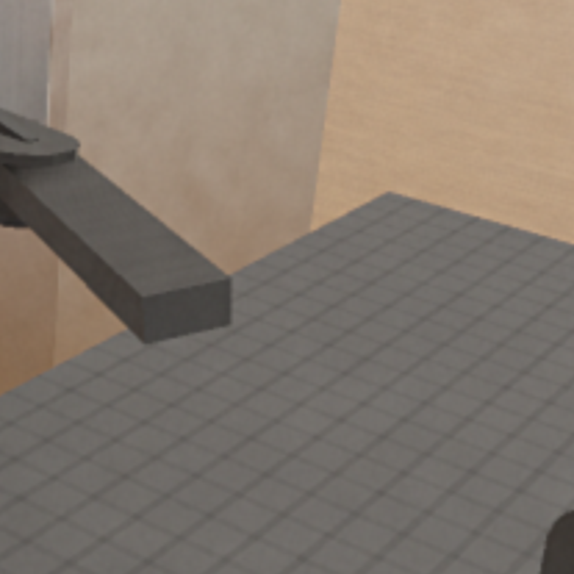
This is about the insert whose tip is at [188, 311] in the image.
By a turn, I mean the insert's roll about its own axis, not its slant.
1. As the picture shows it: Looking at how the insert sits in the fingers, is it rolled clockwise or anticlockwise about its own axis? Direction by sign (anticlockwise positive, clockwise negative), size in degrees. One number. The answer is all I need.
9
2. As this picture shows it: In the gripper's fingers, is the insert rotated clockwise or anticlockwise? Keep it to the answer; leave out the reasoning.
anticlockwise
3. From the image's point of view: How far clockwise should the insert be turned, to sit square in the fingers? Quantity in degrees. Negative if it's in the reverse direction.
9
